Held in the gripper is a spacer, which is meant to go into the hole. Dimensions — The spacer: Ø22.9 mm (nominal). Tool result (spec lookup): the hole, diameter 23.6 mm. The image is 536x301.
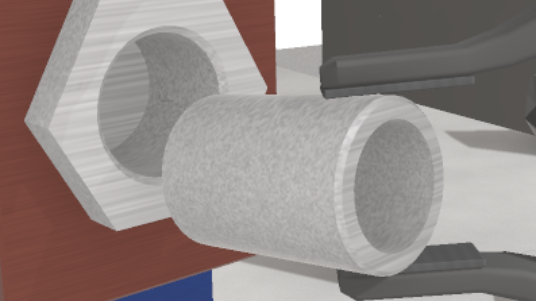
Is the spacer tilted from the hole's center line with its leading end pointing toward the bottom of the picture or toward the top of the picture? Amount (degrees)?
Down, 8°

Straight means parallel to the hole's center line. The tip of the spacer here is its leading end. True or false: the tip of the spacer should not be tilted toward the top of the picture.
False

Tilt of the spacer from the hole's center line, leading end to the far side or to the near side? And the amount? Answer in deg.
Near side, 4°

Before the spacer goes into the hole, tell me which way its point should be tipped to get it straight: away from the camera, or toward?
Away

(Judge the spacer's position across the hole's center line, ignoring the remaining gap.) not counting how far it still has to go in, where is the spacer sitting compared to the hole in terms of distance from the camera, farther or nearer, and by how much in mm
farther, 3.2 mm

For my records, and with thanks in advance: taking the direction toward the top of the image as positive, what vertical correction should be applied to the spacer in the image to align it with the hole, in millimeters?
+7.5 mm

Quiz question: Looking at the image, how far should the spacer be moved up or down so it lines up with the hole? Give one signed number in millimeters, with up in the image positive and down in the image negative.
+7.5 mm
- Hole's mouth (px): (166, 106)
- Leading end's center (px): (218, 170)
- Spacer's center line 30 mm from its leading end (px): (384, 185)
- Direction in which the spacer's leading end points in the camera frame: [-0.65, -0.04, 0.76]
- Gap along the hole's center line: 12.9 mm
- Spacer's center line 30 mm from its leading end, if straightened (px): (367, 214)
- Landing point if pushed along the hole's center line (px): (169, 155)
